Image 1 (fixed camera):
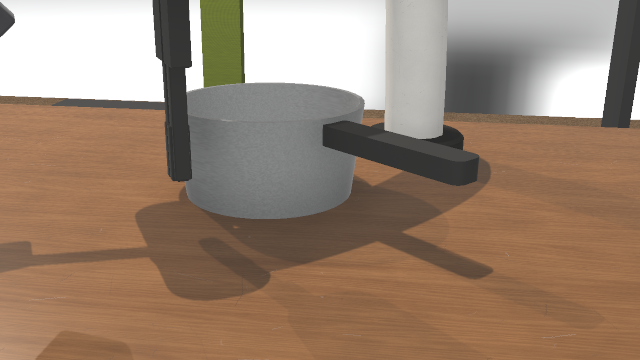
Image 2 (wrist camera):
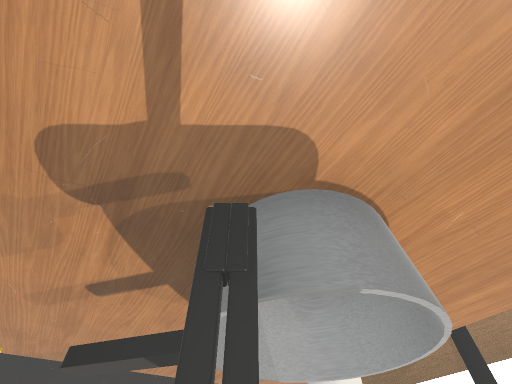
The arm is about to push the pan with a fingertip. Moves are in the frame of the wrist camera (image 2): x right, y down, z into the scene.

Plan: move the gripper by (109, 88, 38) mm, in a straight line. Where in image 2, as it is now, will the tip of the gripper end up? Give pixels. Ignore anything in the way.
(412, 347)

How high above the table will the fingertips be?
65 mm

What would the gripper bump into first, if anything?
The pan
